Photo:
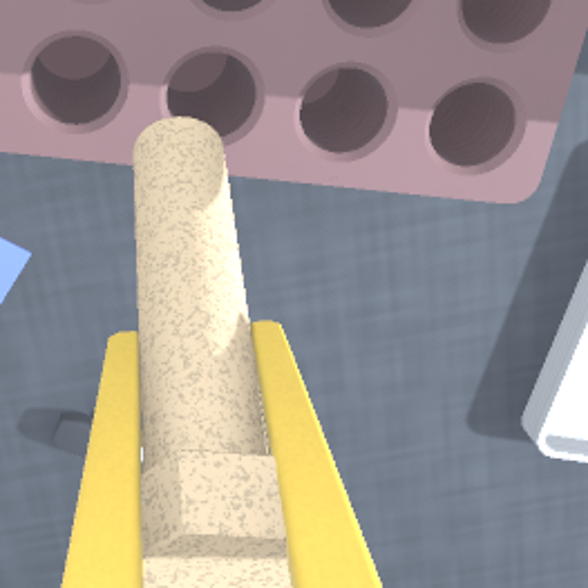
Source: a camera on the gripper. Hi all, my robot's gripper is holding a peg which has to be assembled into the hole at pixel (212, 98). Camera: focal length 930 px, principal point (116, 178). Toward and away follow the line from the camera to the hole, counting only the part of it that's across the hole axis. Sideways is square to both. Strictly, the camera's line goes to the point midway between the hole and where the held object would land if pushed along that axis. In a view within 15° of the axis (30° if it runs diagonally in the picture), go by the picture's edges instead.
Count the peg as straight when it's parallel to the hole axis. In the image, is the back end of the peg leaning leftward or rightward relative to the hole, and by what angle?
Leftward, 10°
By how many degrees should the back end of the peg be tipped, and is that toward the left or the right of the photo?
10°, toward the right.
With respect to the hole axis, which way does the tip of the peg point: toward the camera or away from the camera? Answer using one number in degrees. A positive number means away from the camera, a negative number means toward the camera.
-17
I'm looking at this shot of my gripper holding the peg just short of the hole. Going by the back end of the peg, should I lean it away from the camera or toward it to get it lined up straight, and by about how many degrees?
Toward the camera, 17°
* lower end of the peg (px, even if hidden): (177, 148)
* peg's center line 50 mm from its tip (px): (194, 328)
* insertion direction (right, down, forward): [-0.05, -0.36, 0.93]
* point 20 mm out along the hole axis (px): (225, 122)
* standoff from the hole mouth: 30.2 mm
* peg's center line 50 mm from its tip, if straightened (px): (212, 247)
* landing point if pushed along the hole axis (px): (163, 108)
